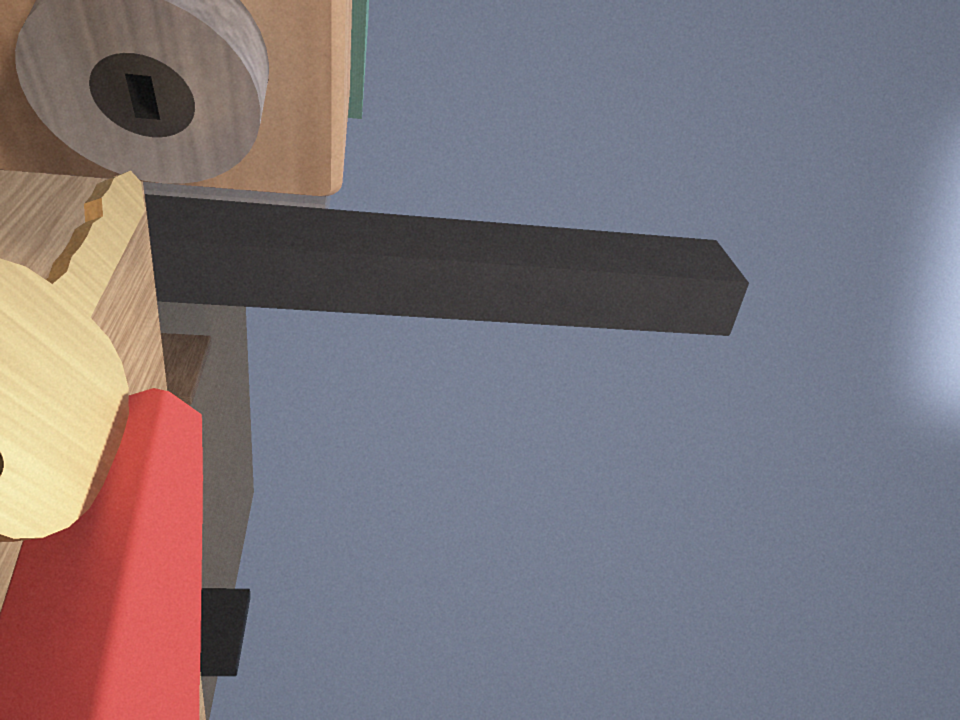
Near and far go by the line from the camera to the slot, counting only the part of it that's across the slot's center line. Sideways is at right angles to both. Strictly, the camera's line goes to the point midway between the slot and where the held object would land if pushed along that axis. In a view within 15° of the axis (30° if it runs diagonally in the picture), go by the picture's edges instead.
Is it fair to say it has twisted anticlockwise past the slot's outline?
Yes
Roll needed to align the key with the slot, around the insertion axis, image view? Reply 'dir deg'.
cw 31
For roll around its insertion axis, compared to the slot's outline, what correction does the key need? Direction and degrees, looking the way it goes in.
Clockwise 31°
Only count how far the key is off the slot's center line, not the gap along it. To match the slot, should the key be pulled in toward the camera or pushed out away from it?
Pulled in
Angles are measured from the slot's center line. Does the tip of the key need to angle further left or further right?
Further left
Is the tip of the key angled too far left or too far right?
Too far right
